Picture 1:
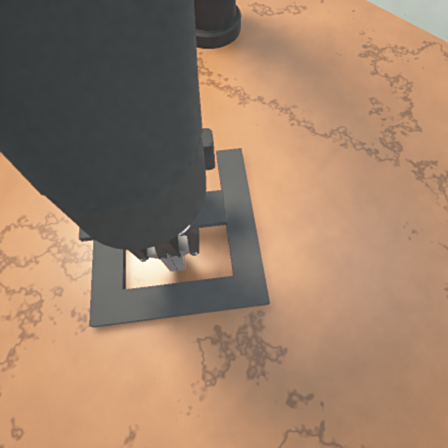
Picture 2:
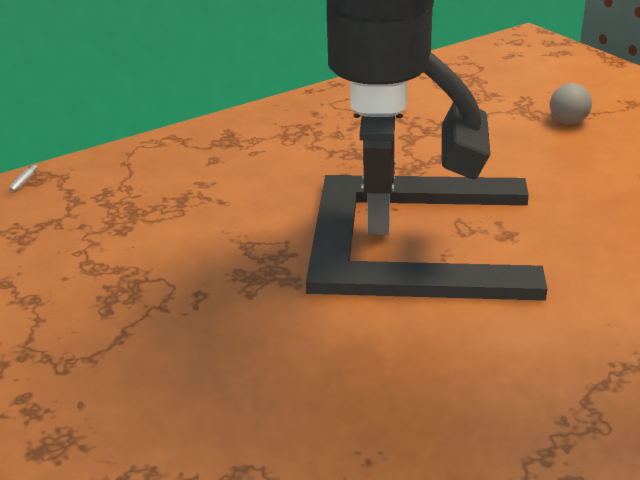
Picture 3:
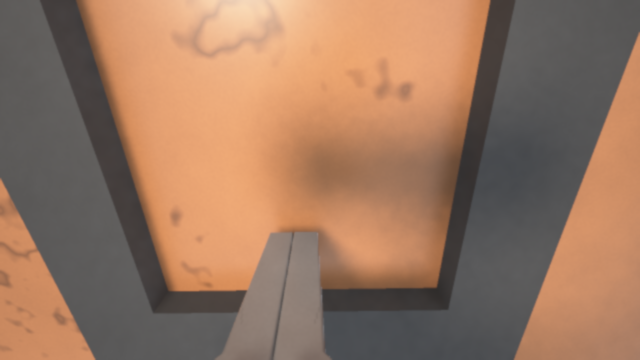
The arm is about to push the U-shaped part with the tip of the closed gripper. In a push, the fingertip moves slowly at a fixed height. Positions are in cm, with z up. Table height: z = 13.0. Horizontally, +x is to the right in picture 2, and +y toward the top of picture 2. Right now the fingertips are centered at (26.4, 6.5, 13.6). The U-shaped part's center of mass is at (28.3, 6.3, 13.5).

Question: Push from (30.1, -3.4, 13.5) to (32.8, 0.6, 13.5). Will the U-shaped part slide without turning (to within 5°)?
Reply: No.
